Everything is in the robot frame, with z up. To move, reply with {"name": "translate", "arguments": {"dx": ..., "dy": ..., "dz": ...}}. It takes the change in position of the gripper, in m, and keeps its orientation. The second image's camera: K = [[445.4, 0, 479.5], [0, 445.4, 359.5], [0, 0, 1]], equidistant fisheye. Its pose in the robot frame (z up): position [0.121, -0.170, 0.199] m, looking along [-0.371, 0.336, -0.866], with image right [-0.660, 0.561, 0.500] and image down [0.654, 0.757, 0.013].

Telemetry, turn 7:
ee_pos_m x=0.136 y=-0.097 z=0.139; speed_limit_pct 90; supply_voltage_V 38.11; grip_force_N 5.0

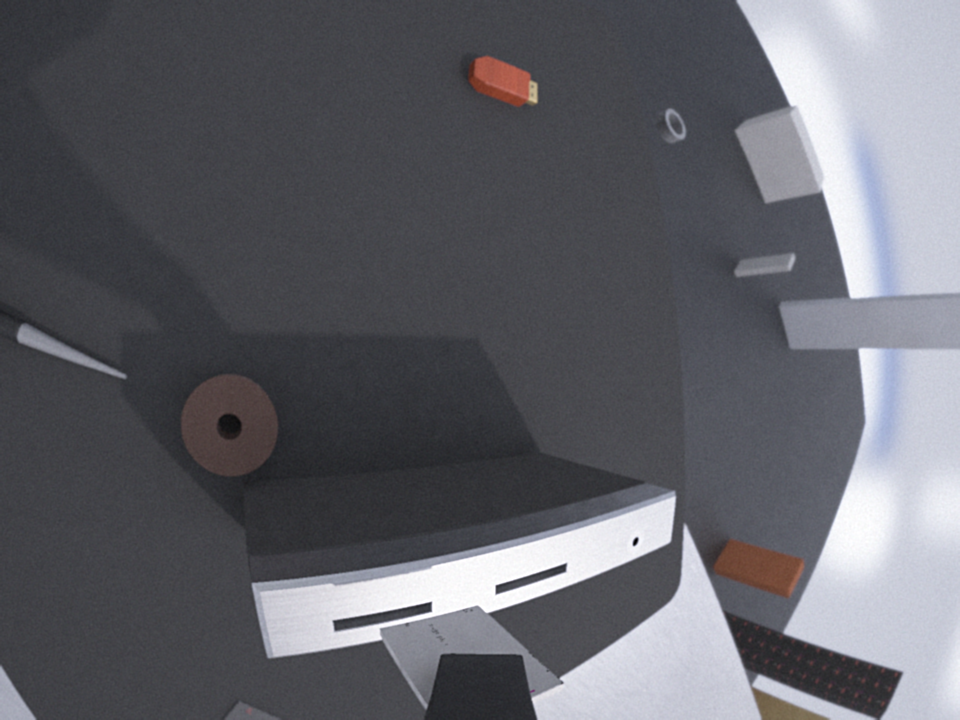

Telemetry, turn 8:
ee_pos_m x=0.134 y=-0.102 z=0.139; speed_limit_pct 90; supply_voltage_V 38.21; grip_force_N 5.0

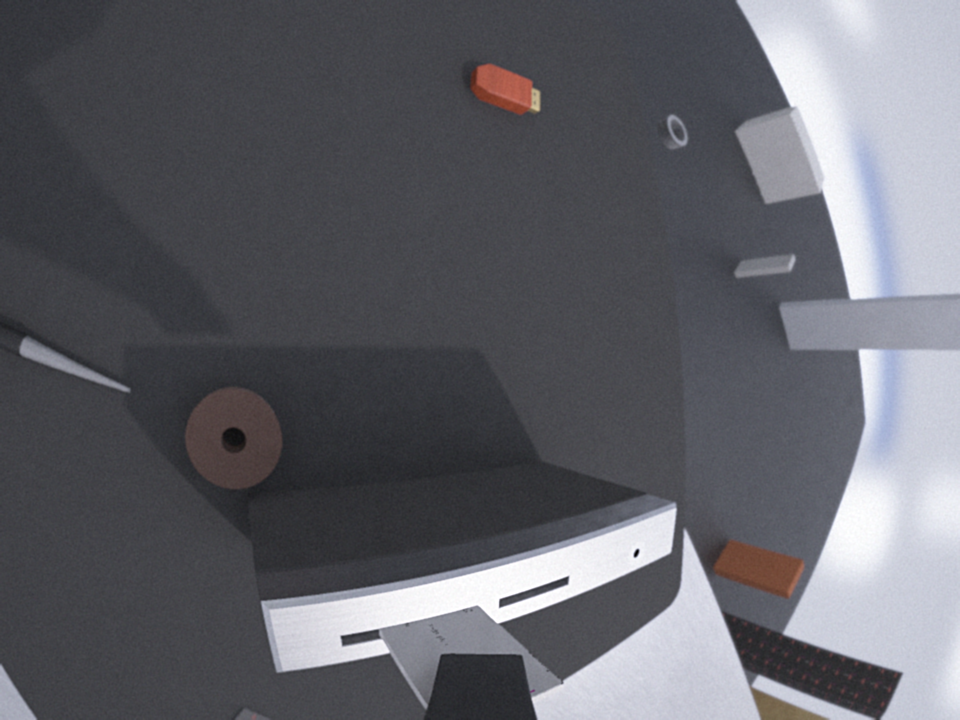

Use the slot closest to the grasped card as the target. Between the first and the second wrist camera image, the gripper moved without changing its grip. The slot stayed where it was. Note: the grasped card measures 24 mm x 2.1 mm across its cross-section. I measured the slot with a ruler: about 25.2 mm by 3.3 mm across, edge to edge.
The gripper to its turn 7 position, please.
{"name": "translate", "arguments": {"dx": 0.002, "dy": 0.005, "dz": 0.000}}

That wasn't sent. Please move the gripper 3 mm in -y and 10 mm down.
{"name": "translate", "arguments": {"dx": 0.000, "dy": -0.003, "dz": -0.010}}

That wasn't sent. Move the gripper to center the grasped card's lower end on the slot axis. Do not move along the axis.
{"name": "translate", "arguments": {"dx": 0.010, "dy": 0.003, "dz": 0.000}}

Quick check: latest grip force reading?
5.0 N
